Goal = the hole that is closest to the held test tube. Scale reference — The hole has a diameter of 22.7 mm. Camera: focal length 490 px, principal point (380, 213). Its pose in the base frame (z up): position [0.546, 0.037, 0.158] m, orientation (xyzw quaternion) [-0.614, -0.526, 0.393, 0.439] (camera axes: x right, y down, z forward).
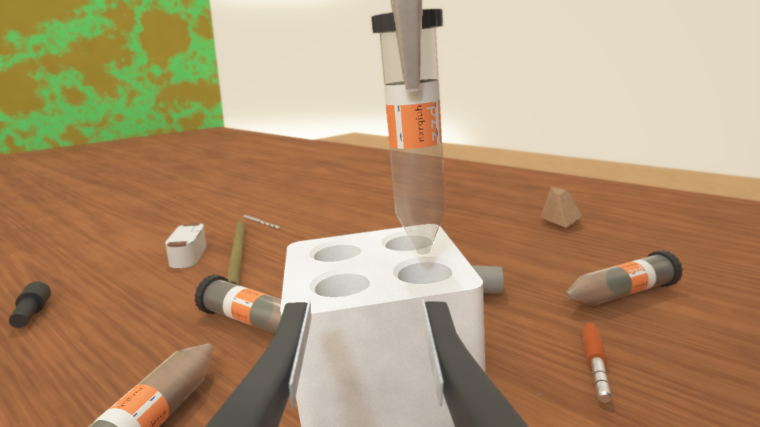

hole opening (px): (424, 269)

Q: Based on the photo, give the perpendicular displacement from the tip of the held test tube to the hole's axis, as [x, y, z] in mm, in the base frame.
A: [0.0, 0.0, 0.0]

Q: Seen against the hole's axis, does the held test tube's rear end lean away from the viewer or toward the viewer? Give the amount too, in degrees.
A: 0 degrees

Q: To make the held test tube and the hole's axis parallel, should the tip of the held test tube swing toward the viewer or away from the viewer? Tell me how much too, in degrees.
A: 0 degrees
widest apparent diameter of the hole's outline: 54 px
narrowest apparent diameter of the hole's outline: 23 px
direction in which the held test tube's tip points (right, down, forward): [0.09, 0.94, 0.31]
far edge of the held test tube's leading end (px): (423, 249)

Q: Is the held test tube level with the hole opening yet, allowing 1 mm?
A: no
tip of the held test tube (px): (423, 252)

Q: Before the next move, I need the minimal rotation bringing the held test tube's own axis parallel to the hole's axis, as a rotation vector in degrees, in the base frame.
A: [0, 0, 0]
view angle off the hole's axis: 65 degrees
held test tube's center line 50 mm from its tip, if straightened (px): (414, 131)
